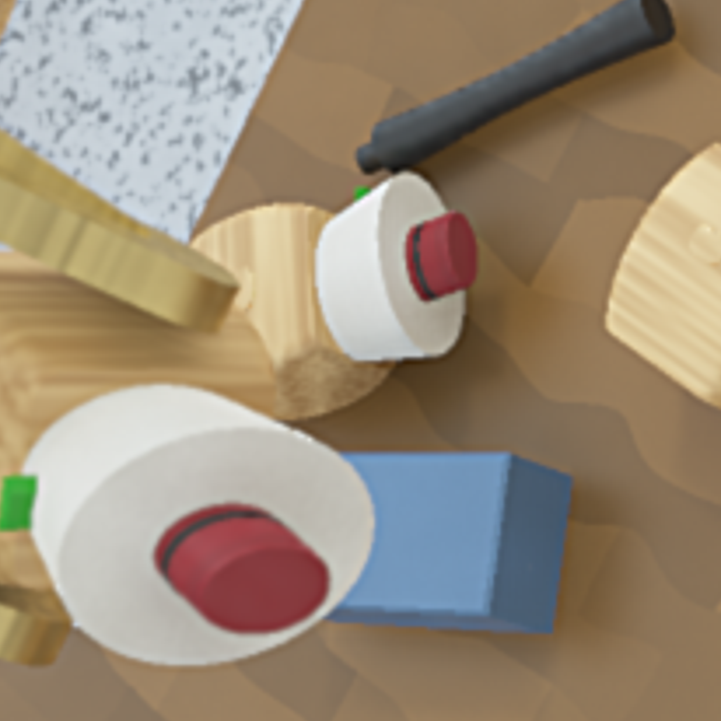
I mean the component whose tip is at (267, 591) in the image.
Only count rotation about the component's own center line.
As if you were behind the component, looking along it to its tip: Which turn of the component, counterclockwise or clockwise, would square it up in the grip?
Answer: Counterclockwise

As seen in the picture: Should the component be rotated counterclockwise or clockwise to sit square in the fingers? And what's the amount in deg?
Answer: Clockwise, 20°

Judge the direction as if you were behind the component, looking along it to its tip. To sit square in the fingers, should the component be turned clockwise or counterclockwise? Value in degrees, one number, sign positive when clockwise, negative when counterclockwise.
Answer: -20
